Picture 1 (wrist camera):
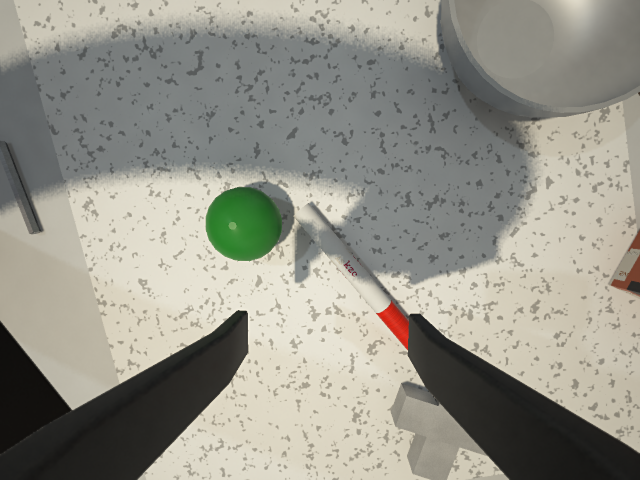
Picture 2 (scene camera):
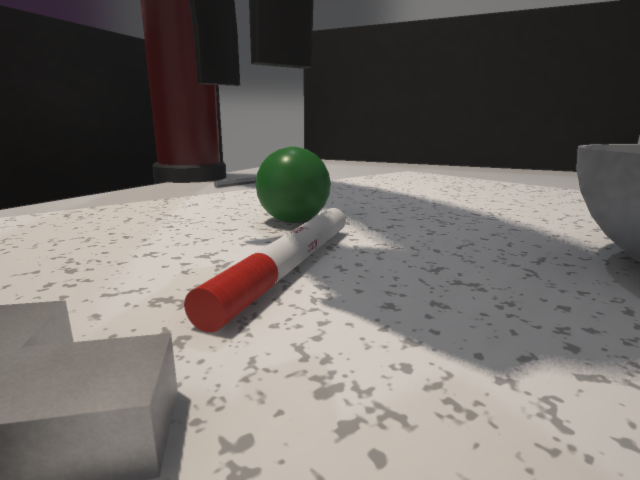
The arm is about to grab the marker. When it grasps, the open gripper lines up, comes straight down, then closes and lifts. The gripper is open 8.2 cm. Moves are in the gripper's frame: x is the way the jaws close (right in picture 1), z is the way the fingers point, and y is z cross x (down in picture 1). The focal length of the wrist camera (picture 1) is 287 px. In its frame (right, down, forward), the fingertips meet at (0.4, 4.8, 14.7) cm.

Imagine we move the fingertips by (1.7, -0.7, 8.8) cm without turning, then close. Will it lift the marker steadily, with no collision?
Yes.

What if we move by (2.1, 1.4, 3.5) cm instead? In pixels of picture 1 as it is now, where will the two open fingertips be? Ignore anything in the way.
(296, 332) and (425, 334)

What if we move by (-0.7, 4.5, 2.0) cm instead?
(246, 391) and (384, 394)

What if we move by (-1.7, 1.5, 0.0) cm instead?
(215, 359) and (373, 363)

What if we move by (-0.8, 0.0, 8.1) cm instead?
(266, 290) and (370, 292)

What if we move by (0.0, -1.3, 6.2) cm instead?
(271, 279) and (385, 281)

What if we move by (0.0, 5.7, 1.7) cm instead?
(257, 414) and (396, 418)

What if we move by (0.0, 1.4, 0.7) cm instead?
(252, 352) and (403, 355)

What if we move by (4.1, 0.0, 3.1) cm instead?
(328, 313) and (462, 315)
